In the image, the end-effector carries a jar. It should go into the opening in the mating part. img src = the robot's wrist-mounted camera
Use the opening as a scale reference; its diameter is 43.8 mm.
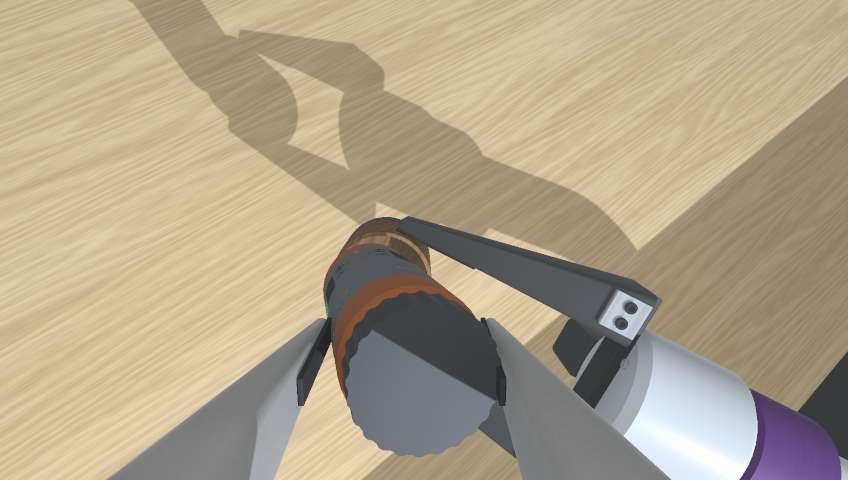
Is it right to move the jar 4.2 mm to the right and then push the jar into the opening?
Not yet. Tilt the jar's back end 12 degrees to the left and 9 degrees further from the camera, pivoting on its leading end. Then make that move, and push it straight in.
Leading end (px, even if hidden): (369,288)
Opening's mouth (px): (381,281)
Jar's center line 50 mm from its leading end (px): (389,320)
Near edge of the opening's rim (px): (394,237)
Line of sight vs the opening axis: 18 degrees
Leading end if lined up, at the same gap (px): (378,290)
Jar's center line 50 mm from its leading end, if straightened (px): (354,335)
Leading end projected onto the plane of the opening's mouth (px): (372,278)
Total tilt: 15 degrees
